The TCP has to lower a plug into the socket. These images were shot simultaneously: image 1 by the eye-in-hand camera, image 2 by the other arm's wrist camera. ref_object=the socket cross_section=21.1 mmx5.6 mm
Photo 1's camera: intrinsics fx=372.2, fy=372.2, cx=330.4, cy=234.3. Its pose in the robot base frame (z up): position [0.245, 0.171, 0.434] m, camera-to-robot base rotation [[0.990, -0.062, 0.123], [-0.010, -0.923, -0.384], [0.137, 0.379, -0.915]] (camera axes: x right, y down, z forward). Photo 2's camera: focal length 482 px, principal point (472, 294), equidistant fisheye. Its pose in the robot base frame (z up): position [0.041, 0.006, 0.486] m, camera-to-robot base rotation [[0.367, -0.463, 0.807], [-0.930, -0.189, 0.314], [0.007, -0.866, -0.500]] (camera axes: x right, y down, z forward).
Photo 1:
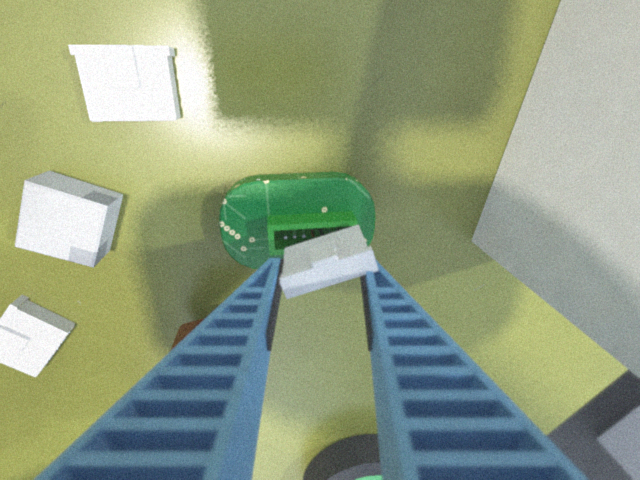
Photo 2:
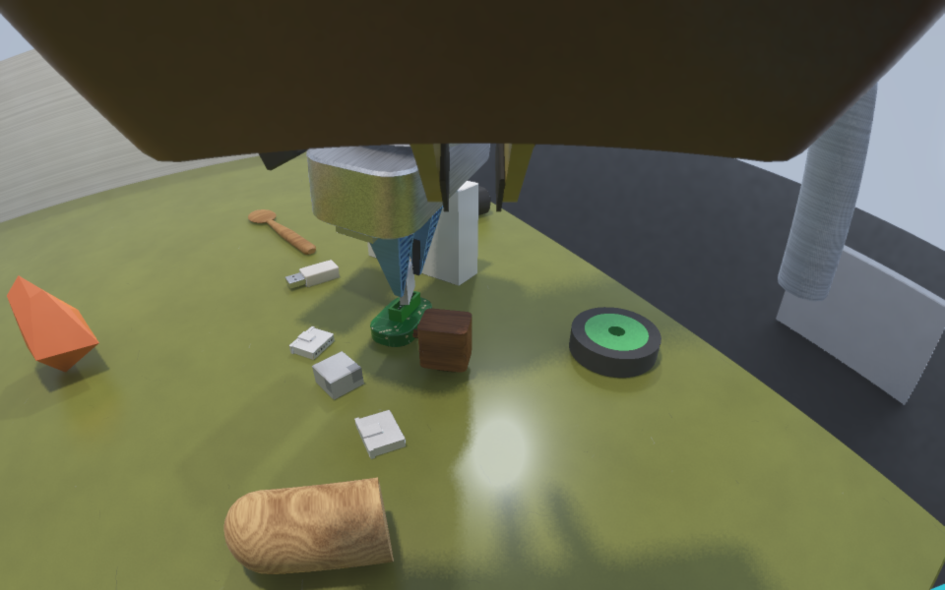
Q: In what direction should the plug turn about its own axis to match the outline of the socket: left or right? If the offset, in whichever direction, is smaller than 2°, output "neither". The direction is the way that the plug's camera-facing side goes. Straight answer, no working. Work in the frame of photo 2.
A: Left
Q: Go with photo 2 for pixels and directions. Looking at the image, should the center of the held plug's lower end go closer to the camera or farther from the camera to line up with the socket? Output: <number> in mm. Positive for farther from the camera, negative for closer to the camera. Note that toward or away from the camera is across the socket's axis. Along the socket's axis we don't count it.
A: -1.7
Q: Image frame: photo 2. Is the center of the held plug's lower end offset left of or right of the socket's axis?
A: Right
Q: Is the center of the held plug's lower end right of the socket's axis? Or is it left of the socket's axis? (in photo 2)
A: Right
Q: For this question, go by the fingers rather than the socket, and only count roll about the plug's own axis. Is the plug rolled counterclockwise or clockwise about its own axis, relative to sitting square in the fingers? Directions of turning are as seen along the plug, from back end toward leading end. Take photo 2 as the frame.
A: Counterclockwise
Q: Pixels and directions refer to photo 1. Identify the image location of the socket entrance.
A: (313, 237)
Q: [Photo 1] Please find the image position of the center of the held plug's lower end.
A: (324, 244)
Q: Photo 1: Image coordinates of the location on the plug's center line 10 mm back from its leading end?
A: (326, 260)
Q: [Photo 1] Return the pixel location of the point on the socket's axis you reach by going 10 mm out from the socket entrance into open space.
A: (317, 253)
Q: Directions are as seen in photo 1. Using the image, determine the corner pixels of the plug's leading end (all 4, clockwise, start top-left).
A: (284, 247), (358, 224), (363, 240), (291, 263)
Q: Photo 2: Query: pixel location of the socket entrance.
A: (404, 300)
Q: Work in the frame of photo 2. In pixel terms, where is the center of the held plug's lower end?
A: (407, 295)
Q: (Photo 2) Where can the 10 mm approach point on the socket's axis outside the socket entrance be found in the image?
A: (403, 285)
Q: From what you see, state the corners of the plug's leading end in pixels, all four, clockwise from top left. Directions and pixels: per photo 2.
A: (407, 286), (415, 286), (408, 305), (400, 305)
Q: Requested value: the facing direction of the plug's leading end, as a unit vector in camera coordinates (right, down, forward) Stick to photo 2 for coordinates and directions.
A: [0.01, 0.83, 0.55]
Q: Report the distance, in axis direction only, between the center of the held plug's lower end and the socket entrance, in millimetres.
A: 2.1
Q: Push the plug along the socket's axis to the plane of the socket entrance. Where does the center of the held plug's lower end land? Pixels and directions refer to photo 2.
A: (408, 298)
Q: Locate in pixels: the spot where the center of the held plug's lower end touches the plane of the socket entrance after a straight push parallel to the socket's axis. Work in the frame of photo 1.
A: (323, 240)
